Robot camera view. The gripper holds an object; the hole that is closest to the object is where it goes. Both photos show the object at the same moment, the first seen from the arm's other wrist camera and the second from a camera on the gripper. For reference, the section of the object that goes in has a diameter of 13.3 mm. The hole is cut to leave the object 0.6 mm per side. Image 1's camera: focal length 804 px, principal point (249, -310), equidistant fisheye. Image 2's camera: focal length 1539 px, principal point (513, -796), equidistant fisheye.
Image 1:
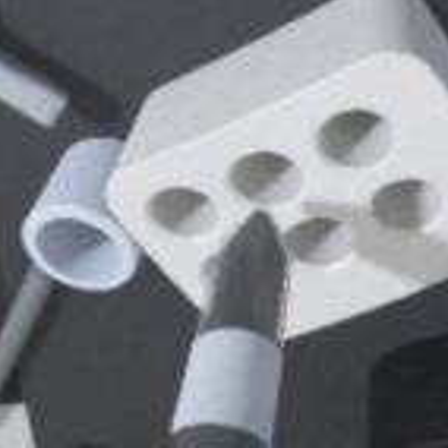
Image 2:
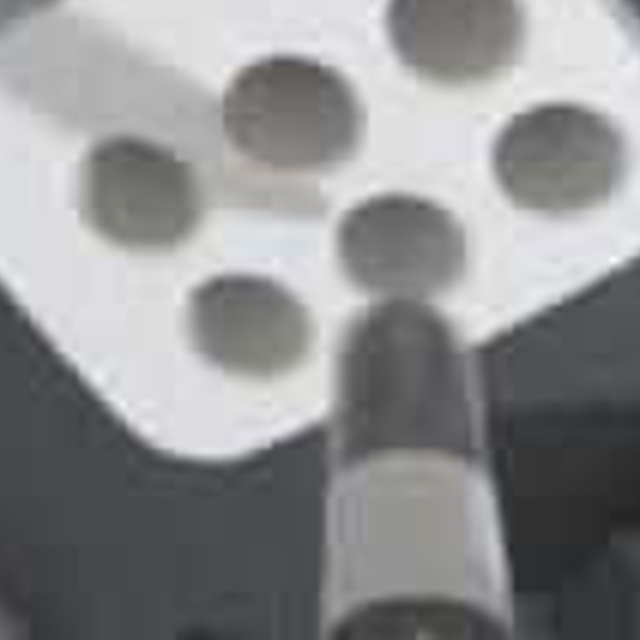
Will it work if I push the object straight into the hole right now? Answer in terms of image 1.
Yes. It's lined up and straight, so guide it straight in.
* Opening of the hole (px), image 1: (267, 183)
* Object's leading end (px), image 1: (262, 213)
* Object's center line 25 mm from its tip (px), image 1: (246, 303)
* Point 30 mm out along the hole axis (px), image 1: (249, 284)
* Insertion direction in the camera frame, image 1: [0.12, -0.05, 0.99]
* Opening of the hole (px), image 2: (396, 252)
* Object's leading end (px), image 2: (399, 293)
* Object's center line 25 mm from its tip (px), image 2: (406, 428)
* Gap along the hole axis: 10 mm
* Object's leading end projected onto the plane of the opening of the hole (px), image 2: (397, 249)
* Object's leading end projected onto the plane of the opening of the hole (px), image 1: (267, 184)
